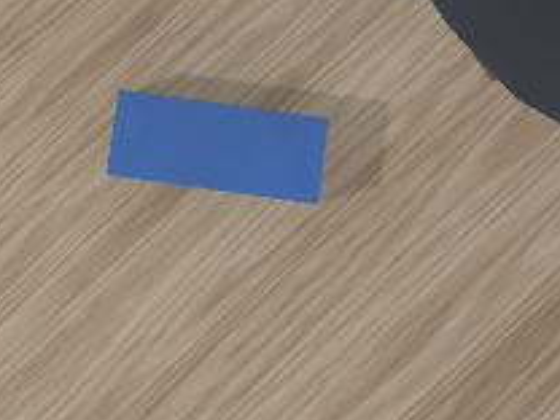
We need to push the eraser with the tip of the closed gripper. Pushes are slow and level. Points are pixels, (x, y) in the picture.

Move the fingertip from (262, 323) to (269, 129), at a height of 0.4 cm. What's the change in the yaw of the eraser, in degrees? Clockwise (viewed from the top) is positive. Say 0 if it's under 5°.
-44
